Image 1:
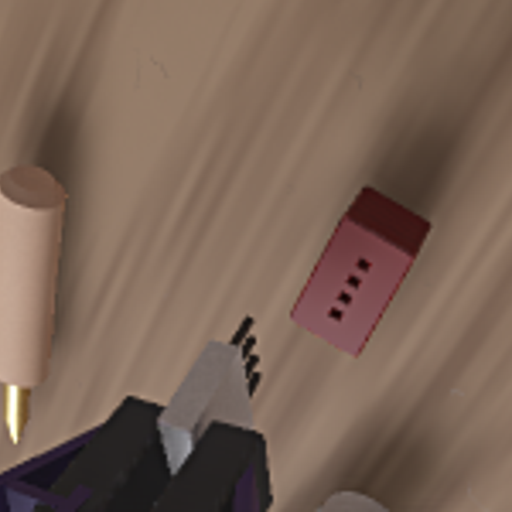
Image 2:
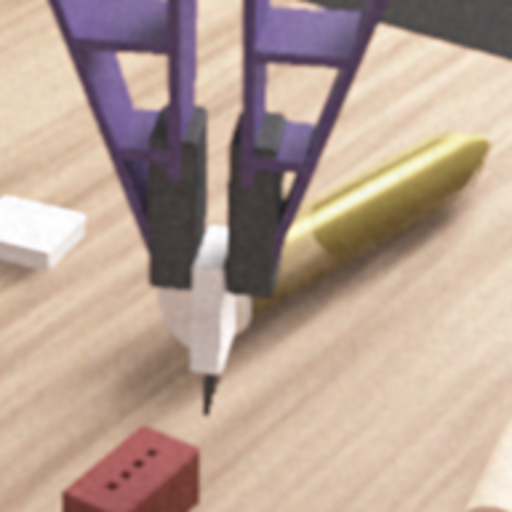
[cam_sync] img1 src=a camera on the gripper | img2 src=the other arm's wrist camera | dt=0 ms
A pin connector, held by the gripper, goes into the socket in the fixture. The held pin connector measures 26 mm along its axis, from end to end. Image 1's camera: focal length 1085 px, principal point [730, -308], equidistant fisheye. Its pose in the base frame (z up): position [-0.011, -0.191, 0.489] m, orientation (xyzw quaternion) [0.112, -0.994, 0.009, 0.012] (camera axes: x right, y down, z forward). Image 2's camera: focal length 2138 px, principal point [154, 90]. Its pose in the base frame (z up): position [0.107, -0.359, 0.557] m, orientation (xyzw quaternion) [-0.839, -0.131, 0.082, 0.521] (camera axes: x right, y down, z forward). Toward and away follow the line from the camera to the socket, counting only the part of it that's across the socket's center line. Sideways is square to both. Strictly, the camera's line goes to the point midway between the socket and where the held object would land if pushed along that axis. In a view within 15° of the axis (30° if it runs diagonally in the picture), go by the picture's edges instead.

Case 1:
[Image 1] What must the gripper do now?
Swing the pin connector's tail end 3° left and 5° closer to the camera, pivoting on its tip. Roll it 25° clockwise, as seen from its tail end. Shift the pin connector 6.7 mm right and 11.6 mm closer to the camera. Then slide it straight in.

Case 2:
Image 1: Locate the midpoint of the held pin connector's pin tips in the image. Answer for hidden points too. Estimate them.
[253, 347]

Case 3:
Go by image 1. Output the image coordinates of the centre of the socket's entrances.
[349, 290]

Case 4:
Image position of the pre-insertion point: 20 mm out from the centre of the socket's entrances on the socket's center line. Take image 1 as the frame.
[304, 363]

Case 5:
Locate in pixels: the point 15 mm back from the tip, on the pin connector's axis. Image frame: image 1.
[215, 414]

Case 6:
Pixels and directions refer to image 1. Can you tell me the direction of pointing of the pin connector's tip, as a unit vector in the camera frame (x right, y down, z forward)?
[-0.02, -0.09, 1.00]

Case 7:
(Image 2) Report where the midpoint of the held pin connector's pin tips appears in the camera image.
[211, 398]

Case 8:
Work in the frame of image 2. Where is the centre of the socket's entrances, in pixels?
[131, 468]

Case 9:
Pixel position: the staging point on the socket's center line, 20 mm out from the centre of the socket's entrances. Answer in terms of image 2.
[131, 361]

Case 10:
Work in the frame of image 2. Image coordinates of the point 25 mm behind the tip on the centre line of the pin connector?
[215, 252]

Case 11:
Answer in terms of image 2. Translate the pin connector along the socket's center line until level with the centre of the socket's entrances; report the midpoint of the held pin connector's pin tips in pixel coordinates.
[210, 450]

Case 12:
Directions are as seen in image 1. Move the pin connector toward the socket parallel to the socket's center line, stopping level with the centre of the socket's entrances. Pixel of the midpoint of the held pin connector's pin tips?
[277, 314]

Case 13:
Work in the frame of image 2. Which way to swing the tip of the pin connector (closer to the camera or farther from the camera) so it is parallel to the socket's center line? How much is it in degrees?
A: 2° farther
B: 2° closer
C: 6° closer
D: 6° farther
D

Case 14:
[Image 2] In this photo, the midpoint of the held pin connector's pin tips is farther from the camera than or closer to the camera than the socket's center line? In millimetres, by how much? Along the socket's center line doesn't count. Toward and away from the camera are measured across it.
Farther, 5.0 mm

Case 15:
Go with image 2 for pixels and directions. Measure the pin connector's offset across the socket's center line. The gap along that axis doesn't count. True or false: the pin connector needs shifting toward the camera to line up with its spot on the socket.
True
